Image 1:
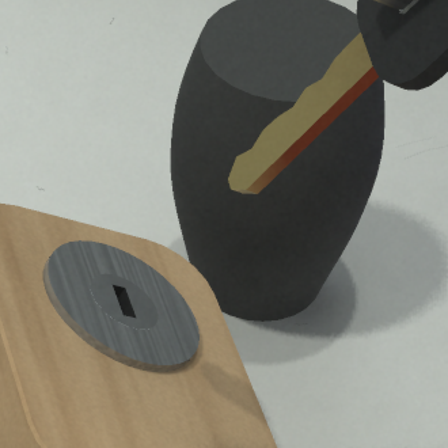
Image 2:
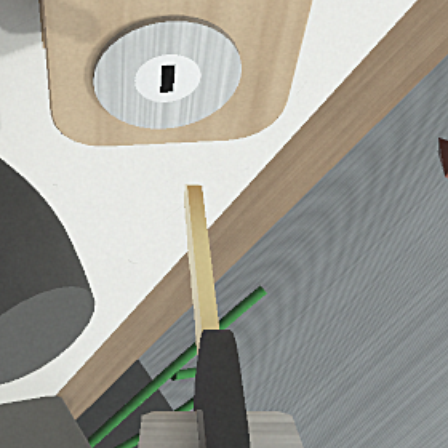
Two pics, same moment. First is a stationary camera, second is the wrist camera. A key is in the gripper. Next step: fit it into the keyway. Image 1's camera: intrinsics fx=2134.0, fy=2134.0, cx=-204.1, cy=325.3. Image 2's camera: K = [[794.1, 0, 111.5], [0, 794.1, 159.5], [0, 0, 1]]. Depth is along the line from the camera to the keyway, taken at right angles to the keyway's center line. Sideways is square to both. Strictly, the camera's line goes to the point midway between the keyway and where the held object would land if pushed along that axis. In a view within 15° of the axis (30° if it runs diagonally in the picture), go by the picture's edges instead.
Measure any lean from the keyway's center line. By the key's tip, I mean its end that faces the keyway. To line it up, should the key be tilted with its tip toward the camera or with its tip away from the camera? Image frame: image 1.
Tilt it 4° with its tip toward the camera.

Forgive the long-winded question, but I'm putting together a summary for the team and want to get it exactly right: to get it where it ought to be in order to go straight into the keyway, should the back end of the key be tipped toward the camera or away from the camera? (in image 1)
Away

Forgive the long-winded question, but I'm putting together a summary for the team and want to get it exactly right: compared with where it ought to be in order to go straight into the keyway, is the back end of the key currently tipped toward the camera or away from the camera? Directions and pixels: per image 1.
Toward

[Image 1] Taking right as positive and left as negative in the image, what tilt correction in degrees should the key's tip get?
8°

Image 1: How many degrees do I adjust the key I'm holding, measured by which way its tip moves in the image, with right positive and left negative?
8°

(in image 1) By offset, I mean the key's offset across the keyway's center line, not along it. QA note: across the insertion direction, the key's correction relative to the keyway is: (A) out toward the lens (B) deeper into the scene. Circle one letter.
B

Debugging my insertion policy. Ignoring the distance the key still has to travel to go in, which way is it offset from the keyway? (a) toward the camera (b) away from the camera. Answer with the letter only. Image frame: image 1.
a

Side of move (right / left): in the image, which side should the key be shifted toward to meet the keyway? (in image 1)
Left

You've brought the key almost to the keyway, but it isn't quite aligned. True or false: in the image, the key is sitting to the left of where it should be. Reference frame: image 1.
False
